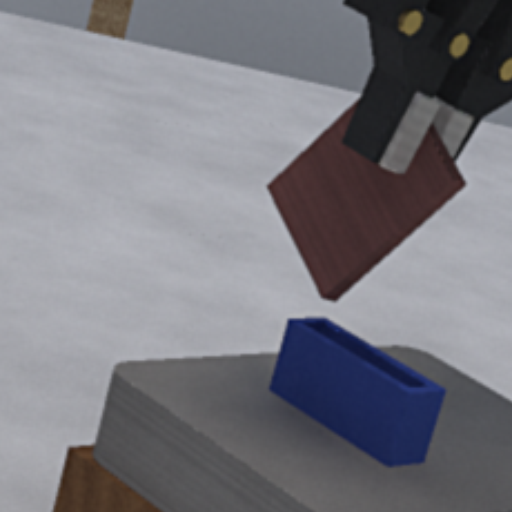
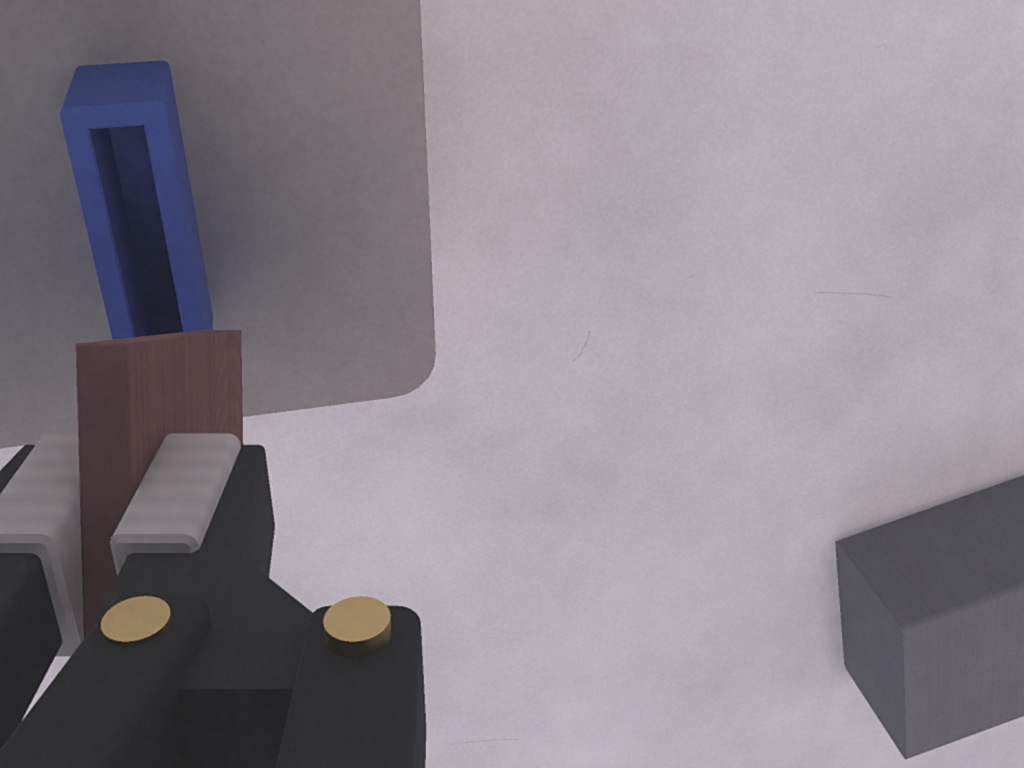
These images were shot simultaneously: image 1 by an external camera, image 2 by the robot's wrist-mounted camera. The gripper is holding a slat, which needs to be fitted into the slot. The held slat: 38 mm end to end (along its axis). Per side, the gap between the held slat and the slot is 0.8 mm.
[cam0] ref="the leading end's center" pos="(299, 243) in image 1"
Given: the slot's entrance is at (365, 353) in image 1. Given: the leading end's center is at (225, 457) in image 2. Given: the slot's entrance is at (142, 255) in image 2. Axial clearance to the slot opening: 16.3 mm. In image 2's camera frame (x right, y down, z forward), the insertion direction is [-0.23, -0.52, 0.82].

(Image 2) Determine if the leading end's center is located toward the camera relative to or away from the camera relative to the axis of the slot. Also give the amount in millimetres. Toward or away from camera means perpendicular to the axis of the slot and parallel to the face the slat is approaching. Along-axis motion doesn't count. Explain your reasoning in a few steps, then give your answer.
Image 2: leading end at (225, 457), slot at (142, 255)
Image 1: leading end at (299, 243), slot at (365, 353)
Let g be the gap along the axis, d the offset away from image 2's camera, and s the offset to the right in image 2
s ≈ 10.4 mm
In image 2 it looks 22.3 mm out along the axis: 0.44 g + 0.9 d - 0.08 s = 22.3
In image 1 it looks 17.8 mm out along the axis: 0.95 g + 0.24 d - 0.19 s = 17.8
Solving: g = 16.3 mm, d = 17.7 mm
Answer: away, 17.7 mm

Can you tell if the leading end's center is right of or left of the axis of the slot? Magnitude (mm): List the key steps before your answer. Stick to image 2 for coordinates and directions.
Leading end at (225, 457), slot at (142, 255)
Gap along the axis ≈ 16.3 mm
Pushed straight in, it lands at (224, 384)
Its miss has a component of 86.4 px right
Scale that way ≈ 8.31 px/mm
Offset = 86.4 / 8.31 = 10.4 mm
Answer: right, 10.4 mm

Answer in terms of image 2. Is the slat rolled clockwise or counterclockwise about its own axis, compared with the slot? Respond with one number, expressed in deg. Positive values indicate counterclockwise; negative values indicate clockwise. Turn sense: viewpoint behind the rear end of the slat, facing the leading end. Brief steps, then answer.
Across its leading end, its midline runs from (223, 329) to (228, 582)
Matched to the slot, that would run from (215, 330) to (235, 582)
So it's rolled about 3° clockwise
Answer: -3

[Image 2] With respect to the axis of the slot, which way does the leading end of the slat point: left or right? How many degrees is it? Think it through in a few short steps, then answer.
Leading end at (225, 457)
30 mm back along its center line: (137, 507)
If it were straight, that would be at (229, 642)
The difference has a component of 97.2 px left
At about 11.21 px/mm, that's 97.2 / 11.21 = 8.7 mm
Its rear end leans asin(8.7 / 30) = 17° that way, so its leading end points right
Answer: right, 17°

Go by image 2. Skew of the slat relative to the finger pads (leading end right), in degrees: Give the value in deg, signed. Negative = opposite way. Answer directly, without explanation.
0

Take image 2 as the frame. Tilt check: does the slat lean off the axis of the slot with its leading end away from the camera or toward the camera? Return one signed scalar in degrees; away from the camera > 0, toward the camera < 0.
27

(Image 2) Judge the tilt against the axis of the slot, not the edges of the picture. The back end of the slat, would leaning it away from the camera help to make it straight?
Yes
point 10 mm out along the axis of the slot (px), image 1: (378, 308)
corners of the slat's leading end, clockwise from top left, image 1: (265, 186), (279, 191), (334, 303), (321, 298)
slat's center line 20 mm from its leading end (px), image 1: (366, 182)
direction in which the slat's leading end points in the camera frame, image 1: [-0.66, 0.60, 0.45]
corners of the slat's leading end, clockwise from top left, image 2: (205, 329), (241, 329), (246, 582), (210, 582)
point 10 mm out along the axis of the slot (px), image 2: (138, 294)
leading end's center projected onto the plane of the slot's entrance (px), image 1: (279, 317)
